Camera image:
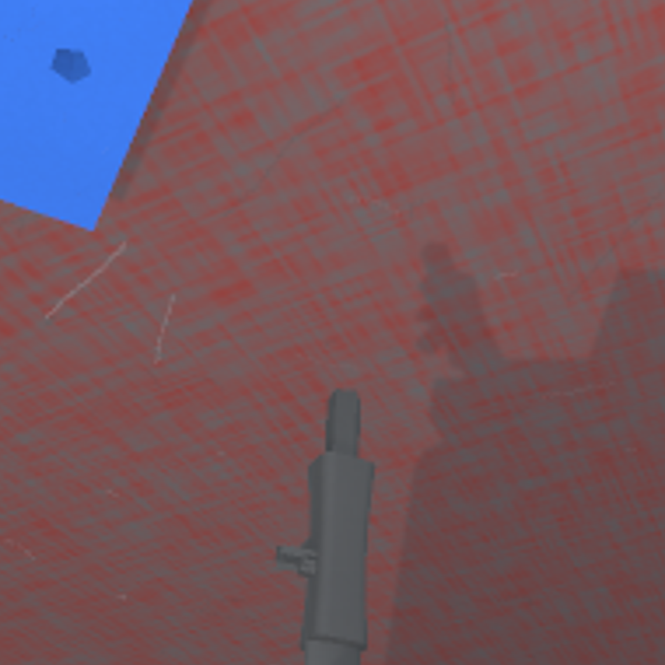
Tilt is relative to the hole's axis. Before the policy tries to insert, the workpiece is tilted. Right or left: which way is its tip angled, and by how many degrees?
Right, 3 degrees

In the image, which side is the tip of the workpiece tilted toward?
Right

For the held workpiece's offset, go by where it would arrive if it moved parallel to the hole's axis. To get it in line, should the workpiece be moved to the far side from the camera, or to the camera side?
To the camera side, 8.5 mm.

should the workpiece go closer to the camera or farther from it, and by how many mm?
closer to the camera, 8.5 mm

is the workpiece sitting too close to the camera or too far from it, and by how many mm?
too far from the camera, 8.5 mm

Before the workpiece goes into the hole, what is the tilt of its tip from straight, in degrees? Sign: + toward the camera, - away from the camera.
+6°

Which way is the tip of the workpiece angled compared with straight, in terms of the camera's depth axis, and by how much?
Toward the camera, 6°

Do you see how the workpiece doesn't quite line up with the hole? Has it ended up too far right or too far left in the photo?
It's ended up too far right.
